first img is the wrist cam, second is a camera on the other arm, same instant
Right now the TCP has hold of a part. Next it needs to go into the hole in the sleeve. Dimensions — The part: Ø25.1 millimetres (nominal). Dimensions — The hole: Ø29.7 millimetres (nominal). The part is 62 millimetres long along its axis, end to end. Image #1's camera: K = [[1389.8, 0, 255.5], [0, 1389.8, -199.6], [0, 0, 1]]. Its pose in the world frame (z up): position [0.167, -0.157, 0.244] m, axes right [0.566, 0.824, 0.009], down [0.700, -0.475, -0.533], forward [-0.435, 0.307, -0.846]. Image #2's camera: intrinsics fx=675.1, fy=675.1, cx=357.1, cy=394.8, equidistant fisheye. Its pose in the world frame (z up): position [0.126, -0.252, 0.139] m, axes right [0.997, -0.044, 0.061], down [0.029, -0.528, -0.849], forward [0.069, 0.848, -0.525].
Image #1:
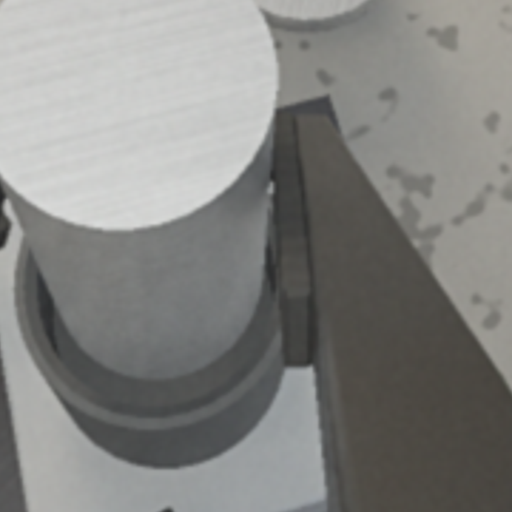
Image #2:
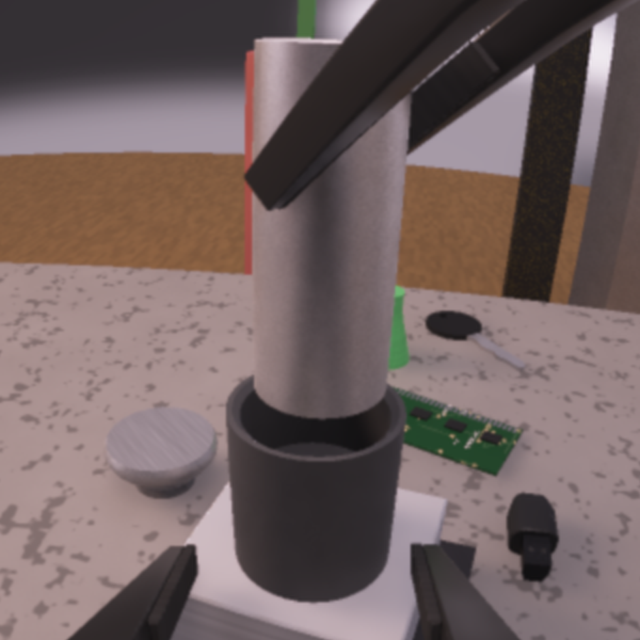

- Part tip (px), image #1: (158, 267)
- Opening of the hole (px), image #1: (156, 275)
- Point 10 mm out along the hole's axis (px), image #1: (151, 254)
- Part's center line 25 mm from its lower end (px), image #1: (147, 206)
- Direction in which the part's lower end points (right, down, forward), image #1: [-0.01, 0.54, 0.84]
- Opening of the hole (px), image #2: (316, 406)
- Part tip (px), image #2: (320, 382)
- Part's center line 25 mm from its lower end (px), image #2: (324, 256)
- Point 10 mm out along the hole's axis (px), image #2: (317, 360)
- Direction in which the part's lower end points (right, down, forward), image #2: [-0.06, 0.85, 0.52]
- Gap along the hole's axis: 5 mm
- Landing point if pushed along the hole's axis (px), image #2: (319, 405)
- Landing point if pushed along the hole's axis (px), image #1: (160, 278)
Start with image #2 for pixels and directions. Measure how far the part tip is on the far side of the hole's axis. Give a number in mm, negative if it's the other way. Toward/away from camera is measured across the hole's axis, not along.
0
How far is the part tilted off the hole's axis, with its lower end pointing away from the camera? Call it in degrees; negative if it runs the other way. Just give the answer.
-1
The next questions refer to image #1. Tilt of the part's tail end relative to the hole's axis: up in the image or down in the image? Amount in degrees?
0°
